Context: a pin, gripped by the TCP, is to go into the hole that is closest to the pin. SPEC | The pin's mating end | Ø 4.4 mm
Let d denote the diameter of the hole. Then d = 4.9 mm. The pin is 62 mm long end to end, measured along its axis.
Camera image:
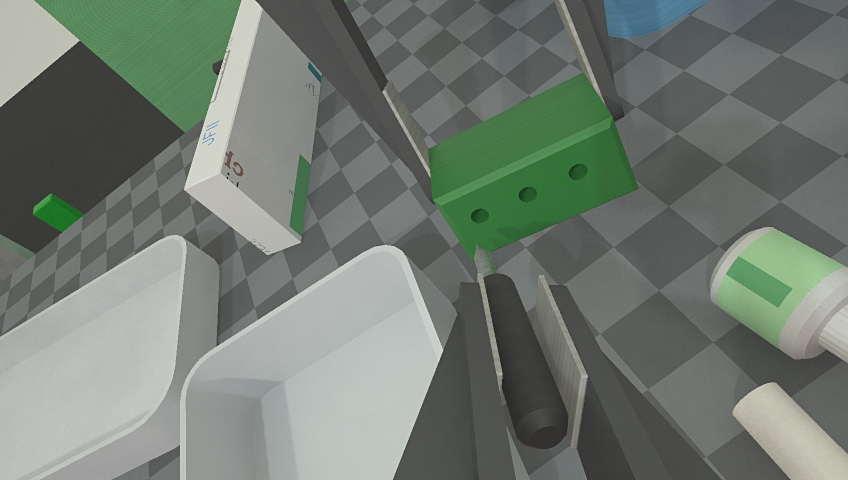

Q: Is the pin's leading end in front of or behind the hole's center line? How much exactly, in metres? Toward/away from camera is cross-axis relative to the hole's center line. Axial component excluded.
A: Behind, 0.0006 m

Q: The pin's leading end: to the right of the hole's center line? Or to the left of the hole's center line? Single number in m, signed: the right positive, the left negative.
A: -0.0018

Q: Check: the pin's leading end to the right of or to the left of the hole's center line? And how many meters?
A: Left, 0.0018 m

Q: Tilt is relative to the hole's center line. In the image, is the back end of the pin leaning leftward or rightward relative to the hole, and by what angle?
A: Rightward, 5°

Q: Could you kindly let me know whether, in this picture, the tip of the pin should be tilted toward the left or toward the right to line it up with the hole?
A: The tip should be tilted toward the right.

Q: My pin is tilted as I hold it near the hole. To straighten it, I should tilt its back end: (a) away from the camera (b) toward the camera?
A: a

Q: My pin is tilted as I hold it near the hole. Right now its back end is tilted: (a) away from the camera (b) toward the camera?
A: b
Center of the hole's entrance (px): [479, 216]
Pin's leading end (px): [478, 244]
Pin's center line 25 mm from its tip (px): [498, 303]
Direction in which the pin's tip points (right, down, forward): [-0.10, -0.51, 0.85]
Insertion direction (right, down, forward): [-0.04, -0.61, 0.79]
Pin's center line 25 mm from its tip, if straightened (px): [490, 313]
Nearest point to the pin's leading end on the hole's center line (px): [484, 241]
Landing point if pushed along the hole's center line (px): [473, 219]
